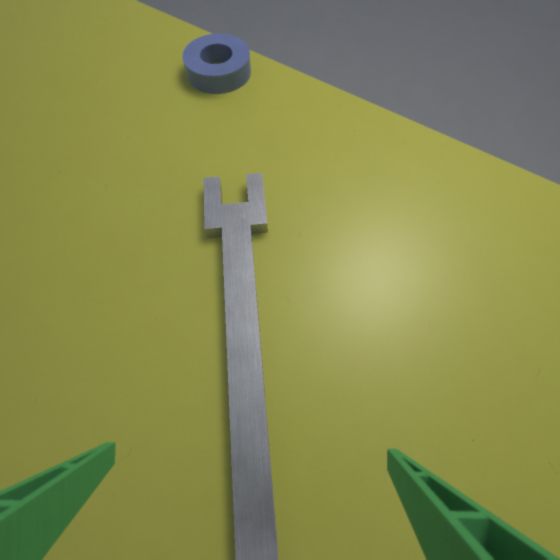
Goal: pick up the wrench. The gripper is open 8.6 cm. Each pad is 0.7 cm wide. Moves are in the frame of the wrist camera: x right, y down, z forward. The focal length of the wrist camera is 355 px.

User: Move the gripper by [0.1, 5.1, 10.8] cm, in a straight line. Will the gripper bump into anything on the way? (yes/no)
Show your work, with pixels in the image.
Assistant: Path of the gripper's tip: [250, 455] to [266, 452]
Height above the table: 11.2 cm to -0.7 cm
After 11.2 cm, a finger hits the table at [337, 459].
Answer: yes

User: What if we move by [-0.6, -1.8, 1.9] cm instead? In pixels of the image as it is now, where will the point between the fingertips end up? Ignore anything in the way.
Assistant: [238, 380]
